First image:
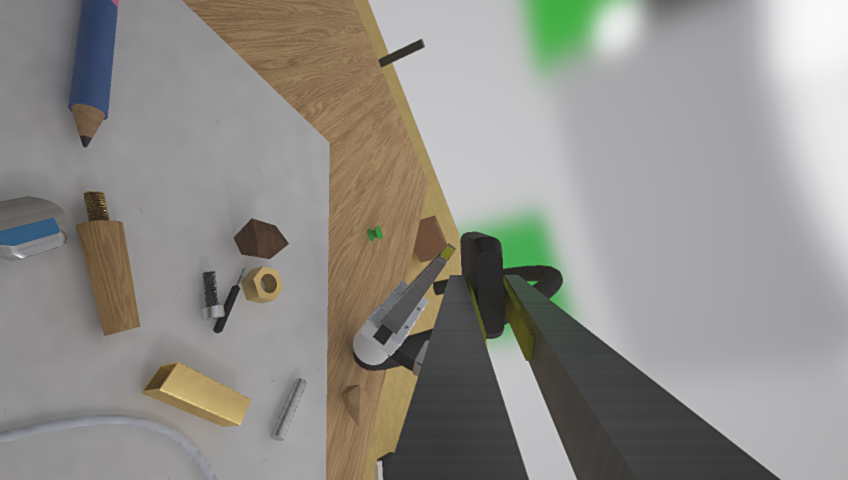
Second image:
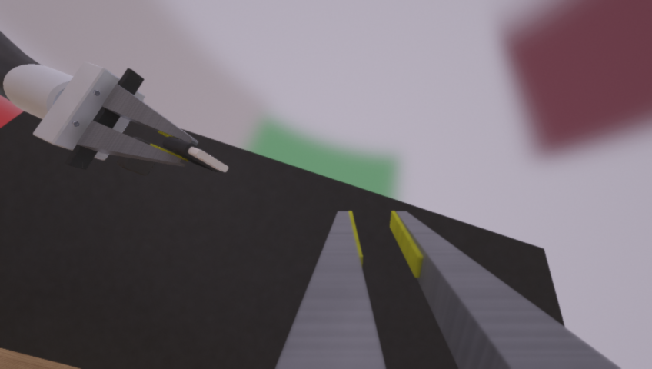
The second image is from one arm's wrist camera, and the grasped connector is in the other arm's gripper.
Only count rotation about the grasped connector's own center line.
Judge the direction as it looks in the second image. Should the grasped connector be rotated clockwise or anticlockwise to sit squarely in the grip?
Anticlockwise
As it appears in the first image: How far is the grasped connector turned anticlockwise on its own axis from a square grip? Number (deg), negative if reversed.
+3
